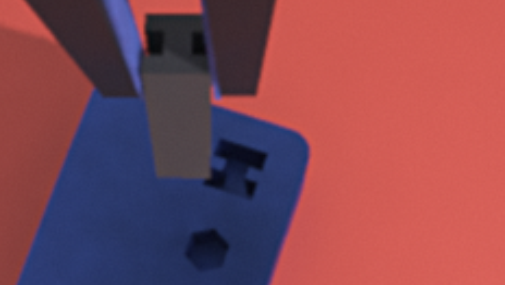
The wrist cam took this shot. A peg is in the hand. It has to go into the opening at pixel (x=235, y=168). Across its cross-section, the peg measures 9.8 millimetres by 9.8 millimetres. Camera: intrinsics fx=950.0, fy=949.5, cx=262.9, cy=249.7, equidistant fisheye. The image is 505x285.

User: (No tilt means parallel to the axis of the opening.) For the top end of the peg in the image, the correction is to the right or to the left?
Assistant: left
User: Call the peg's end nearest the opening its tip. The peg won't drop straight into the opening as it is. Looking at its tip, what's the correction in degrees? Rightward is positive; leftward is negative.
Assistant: +3°
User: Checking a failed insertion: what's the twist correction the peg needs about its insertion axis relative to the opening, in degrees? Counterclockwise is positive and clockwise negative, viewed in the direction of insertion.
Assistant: -19°
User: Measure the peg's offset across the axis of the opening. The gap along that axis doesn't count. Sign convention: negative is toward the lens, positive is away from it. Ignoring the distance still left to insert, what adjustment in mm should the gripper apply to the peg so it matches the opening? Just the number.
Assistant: 3.9
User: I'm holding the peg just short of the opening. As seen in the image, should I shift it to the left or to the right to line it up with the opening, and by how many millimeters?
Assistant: To the right, 9.7 mm
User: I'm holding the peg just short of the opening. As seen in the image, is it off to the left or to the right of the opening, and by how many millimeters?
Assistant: To the left, 9.7 mm
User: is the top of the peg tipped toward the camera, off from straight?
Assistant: no
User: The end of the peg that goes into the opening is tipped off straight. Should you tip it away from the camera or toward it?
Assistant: away
